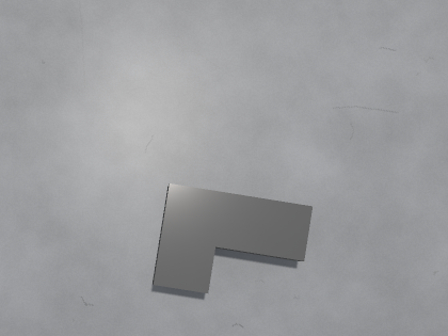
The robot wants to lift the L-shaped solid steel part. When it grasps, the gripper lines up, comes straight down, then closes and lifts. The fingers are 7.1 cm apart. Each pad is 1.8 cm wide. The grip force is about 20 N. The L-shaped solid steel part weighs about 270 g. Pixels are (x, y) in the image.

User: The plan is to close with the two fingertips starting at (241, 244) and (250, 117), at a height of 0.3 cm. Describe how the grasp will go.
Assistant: A finger hits the L-shaped solid steel part on the way in.
